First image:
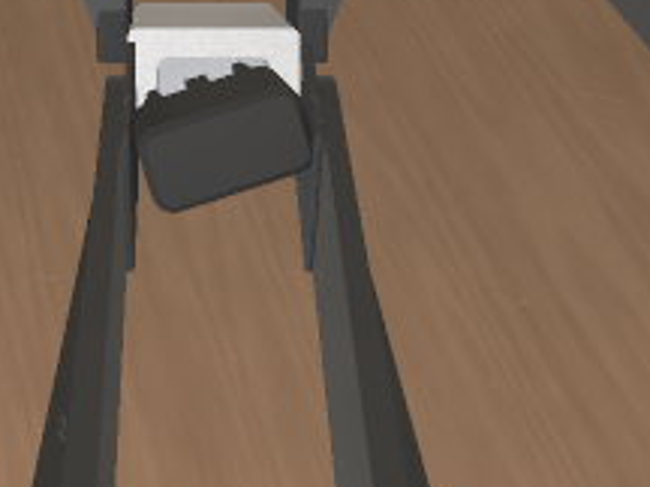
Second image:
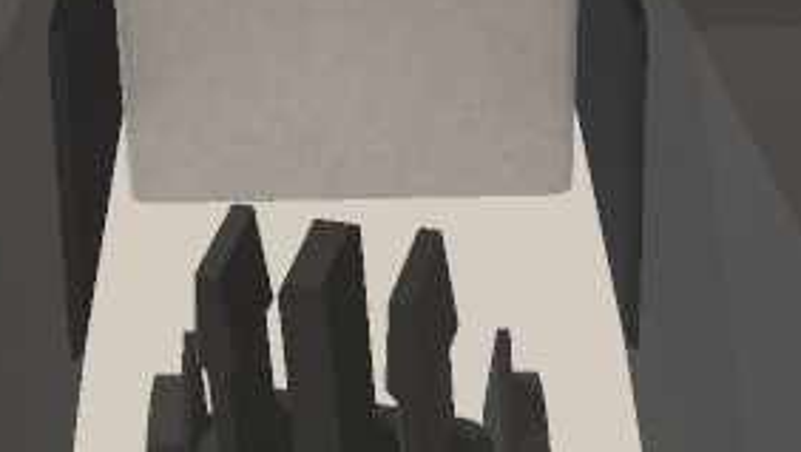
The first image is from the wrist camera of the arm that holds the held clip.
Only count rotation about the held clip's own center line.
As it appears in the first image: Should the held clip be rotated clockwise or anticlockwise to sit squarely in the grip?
clockwise
